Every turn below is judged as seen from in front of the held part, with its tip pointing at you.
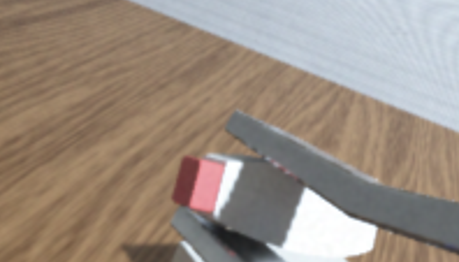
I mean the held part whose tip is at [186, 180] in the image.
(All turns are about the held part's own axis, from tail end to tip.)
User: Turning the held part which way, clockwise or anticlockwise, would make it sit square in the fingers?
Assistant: Clockwise
